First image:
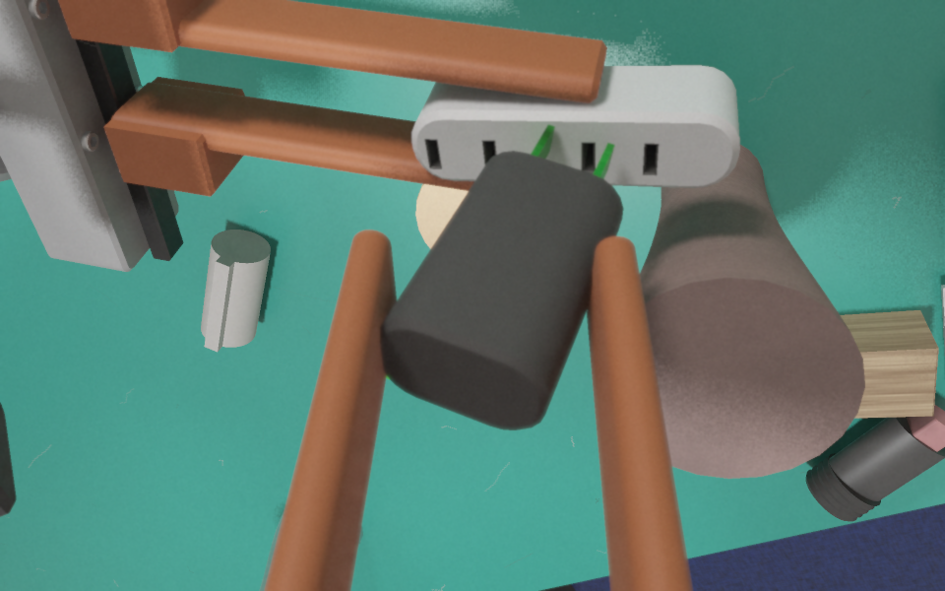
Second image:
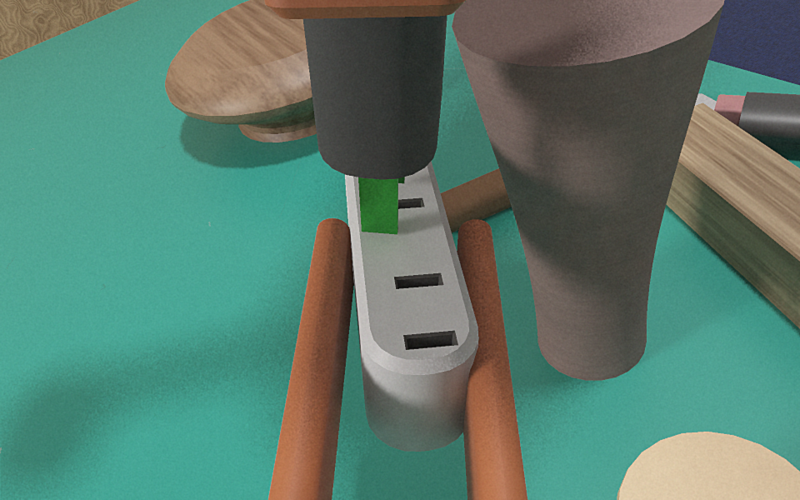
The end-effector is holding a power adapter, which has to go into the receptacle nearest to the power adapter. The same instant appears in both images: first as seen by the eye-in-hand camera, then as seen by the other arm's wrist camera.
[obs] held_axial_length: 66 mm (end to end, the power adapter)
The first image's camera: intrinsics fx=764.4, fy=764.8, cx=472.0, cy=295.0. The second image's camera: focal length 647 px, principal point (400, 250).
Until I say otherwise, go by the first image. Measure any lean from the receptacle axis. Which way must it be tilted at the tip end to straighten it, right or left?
left
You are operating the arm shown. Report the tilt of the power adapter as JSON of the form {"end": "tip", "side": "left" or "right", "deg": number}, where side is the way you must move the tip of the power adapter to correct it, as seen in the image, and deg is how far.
{"end": "tip", "side": "left", "deg": 9}
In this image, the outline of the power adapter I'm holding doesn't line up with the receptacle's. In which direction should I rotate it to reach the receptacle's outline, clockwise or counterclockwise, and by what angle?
Counterclockwise, 12°.
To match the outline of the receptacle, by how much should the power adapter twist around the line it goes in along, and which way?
Anticlockwise, 12°.
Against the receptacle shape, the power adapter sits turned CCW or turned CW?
CW
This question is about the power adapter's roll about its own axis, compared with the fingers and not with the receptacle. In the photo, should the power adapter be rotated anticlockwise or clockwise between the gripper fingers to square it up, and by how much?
It should be rotated 6° anticlockwise between the fingers.
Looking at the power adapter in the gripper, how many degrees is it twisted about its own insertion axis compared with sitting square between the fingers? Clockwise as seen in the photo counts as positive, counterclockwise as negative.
6°
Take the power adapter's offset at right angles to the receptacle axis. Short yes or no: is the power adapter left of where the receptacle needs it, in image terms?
Yes
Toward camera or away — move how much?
2.6 mm away from the camera.
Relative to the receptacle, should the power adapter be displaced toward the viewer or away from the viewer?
Away from the viewer
